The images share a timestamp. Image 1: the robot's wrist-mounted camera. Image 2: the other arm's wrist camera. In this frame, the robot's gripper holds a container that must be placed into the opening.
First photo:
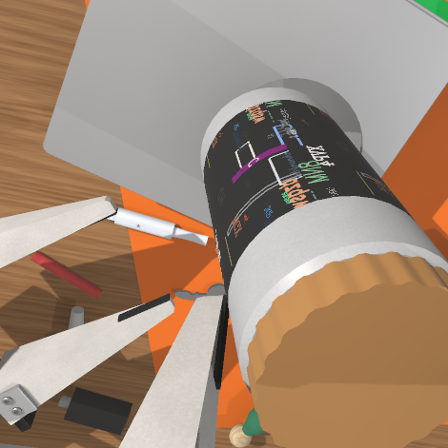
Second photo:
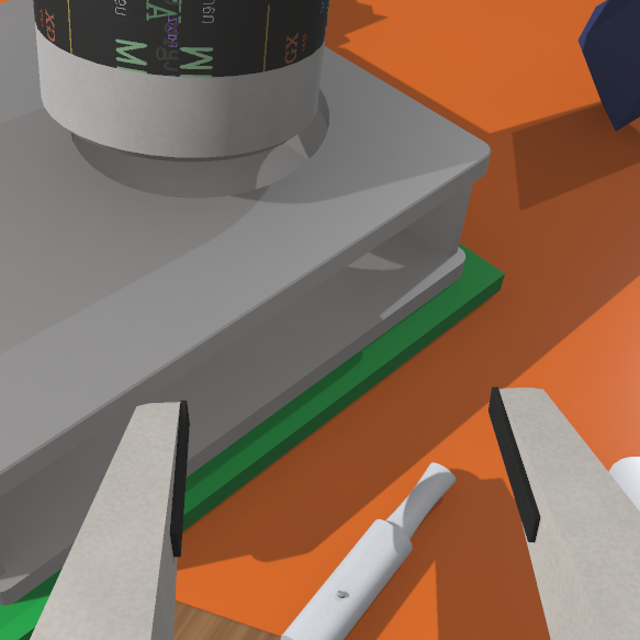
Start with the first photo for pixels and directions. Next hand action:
Tilt the container's rear end 12° left, pivoting on its leading end. Move the container 10.3 mm right. Then guide it straight in.
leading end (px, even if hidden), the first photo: (271, 155)
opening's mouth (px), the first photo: (294, 147)
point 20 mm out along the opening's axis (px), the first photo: (294, 165)
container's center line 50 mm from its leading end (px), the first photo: (295, 208)
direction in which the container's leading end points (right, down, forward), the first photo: [-0.23, -0.53, 0.82]
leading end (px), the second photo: (181, 102)
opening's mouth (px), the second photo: (200, 112)
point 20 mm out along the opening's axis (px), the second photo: (196, 39)
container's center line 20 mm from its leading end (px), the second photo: (183, 15)
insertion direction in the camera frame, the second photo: [-0.02, 0.66, 0.75]
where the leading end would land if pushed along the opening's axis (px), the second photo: (183, 137)
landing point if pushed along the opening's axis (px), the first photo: (271, 147)
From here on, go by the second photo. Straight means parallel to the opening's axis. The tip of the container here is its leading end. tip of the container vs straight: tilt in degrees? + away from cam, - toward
-11°
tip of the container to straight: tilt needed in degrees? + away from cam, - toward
+11°
